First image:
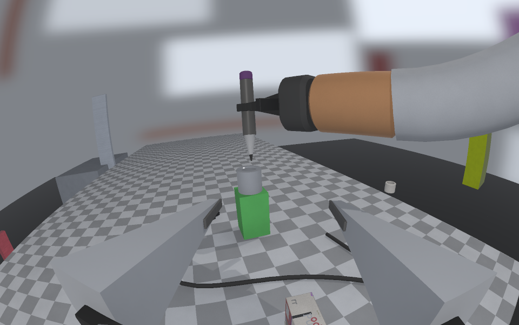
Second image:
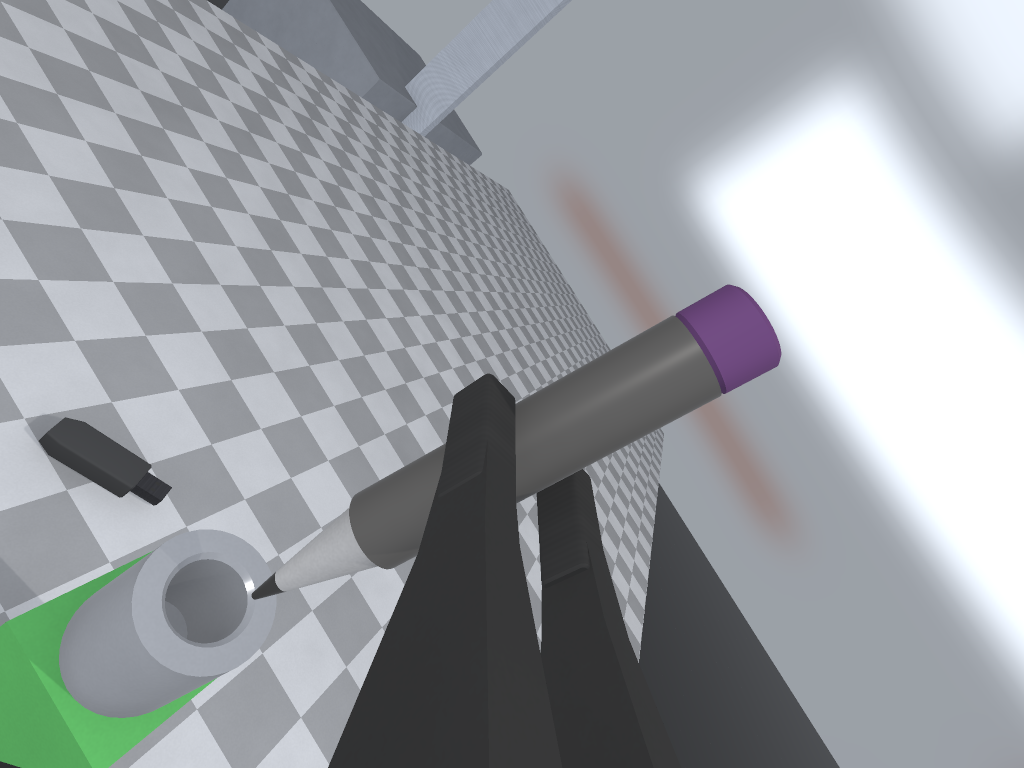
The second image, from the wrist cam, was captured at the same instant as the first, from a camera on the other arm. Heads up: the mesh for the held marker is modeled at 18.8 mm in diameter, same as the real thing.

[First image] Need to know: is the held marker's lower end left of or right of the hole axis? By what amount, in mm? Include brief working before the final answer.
Leading end at (251, 160), hole at (248, 168)
Gap along the axis ≈ 10.2 mm
Pushed straight in, it lands at (251, 167)
Its miss has a component of 3.2 px right
Scale that way ≈ 0.71 px/mm
Offset = 3.2 / 0.71 = 4.5 mm
Final answer: 4.5 mm right
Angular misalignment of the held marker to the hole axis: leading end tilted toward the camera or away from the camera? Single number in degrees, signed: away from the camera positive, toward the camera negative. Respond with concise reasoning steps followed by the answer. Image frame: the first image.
If it were straight, the held marker would be seen about 76° from end-on
It's seen about 87° from end-on
Its tail end leans 87 - 76 = 11° away from the camera, so its leading end points toward the camera
Final answer: -11
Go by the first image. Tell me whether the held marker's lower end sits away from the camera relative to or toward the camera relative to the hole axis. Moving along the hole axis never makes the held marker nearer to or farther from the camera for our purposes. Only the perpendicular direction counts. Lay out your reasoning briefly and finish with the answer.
The first image: leading end at (251, 160), hole at (248, 168)
The second image: leading end at (254, 595), hole at (212, 597)
Let g be the gap along the axis, d the offset away from the first image's camera, and s the offset to the right in the first image
s ≈ 4.5 mm
In the first image it looks 10.6 mm out along the axis: 0.96 g + 0.28 d = 10.6
In the second image it looks 7.4 mm out along the axis: 0.56 g + 0.81 d - 0.18 s = 7.4
Solving: g = 10.1 mm, d = 3.1 mm
Final answer: Away
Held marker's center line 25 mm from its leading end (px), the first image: (250, 142)
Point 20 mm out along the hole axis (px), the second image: (263, 565)
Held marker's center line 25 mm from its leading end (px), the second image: (337, 550)
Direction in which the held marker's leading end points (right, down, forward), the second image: [-0.86, 0.49, 0.17]
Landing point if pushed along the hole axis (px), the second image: (229, 611)
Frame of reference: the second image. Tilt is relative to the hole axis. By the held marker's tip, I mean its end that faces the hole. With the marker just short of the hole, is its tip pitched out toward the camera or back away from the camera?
Out toward the camera
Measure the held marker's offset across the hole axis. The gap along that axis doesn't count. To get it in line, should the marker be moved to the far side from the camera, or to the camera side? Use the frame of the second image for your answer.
To the camera side, 2.1 mm.
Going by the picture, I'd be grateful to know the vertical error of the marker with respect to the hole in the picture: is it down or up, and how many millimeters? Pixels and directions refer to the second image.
Down, 5.0 mm
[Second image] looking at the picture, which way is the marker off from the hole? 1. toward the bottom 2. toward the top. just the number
1
